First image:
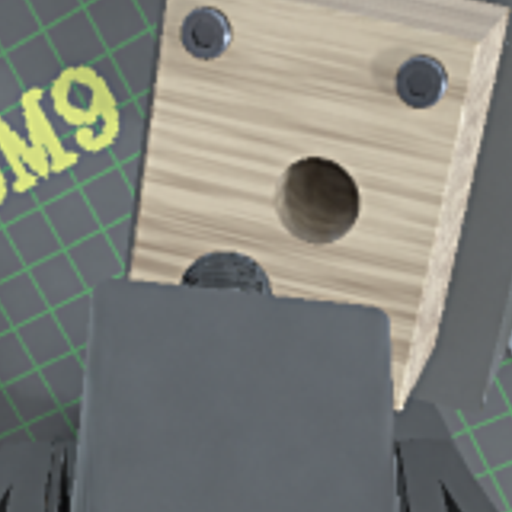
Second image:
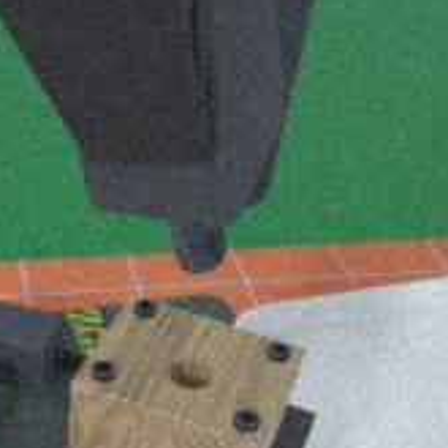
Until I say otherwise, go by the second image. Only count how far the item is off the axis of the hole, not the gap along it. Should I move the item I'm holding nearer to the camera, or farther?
I should move it nearer.
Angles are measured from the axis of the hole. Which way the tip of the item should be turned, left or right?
It should be turned to the left.
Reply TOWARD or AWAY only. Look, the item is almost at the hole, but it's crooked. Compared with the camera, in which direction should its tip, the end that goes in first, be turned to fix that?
TOWARD
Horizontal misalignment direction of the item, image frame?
left
